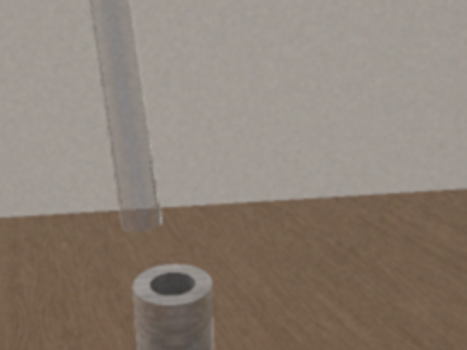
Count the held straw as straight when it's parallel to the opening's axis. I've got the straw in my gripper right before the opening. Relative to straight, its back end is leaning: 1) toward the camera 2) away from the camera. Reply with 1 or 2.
2

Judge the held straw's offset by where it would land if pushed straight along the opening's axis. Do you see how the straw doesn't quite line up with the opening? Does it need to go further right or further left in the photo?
It needs to go further right.

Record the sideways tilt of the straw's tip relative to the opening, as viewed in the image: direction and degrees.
Right, 5°

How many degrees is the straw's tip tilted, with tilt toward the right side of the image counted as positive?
5°

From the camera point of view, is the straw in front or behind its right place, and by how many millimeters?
Behind, 0.9 mm

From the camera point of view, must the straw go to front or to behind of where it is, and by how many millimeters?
To front, 0.9 mm
